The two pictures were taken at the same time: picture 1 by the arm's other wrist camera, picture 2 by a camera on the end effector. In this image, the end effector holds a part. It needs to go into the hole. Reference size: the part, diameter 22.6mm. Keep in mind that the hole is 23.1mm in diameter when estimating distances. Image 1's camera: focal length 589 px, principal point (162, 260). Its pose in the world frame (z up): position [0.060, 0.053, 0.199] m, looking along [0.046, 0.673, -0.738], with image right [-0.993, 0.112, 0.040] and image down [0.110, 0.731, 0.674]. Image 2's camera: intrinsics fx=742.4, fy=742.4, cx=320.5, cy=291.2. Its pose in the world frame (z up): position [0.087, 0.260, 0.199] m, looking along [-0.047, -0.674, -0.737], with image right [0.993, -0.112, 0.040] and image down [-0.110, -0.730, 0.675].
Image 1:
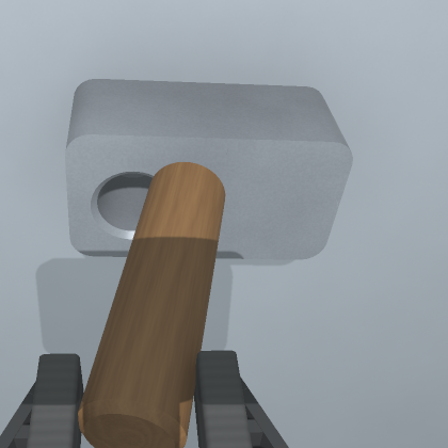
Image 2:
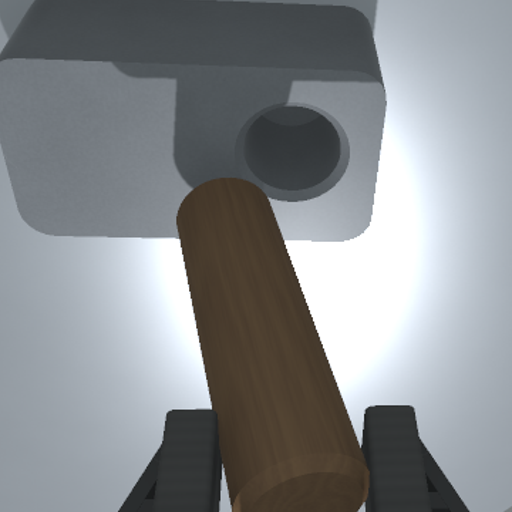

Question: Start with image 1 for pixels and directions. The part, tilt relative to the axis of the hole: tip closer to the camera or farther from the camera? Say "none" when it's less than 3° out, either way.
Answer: none

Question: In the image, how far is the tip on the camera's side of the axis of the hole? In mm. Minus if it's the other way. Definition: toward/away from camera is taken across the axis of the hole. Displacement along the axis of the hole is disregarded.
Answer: 10.6

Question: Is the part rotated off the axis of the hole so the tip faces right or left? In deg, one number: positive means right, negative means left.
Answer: 12

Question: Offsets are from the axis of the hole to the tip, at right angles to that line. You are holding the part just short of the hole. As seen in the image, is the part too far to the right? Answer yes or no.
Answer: Yes

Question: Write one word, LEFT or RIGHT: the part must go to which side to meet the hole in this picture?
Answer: LEFT
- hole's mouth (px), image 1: (133, 207)
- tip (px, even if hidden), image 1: (188, 189)
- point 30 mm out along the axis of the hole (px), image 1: (133, 271)
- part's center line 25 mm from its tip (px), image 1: (174, 245)
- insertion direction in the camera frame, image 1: [-0.04, -0.67, 0.74]
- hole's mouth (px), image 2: (292, 154)
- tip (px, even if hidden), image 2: (223, 214)
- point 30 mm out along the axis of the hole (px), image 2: (294, 233)
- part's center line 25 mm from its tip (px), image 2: (241, 279)
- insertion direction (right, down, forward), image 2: [-0.04, -0.67, 0.74]
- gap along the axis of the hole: 7.3 mm
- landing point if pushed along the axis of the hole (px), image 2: (225, 196)
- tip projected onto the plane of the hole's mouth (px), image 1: (186, 176)
